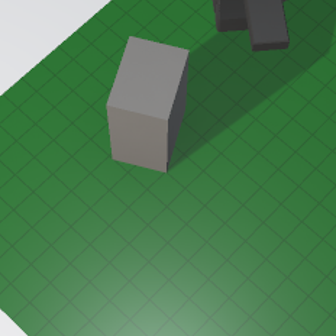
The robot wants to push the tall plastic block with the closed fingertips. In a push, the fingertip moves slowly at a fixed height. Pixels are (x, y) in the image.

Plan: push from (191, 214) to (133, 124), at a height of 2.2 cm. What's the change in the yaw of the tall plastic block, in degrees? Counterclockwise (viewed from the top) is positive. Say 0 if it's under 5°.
-34
